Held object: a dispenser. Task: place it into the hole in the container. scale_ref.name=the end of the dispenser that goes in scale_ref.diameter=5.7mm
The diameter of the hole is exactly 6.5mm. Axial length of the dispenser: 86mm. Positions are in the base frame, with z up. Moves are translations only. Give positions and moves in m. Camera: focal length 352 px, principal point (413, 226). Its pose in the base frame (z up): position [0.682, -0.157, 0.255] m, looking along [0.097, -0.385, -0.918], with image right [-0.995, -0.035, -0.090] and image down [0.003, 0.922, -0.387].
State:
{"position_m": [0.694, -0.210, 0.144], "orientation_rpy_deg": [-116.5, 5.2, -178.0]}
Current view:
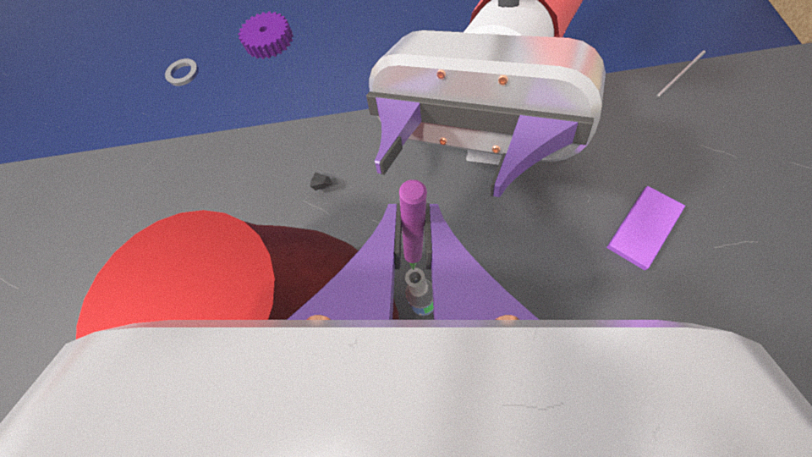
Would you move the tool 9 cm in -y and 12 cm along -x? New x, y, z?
[0.574, -0.300, 0.144]
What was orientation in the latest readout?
[-116.5, 5.2, -178.0]
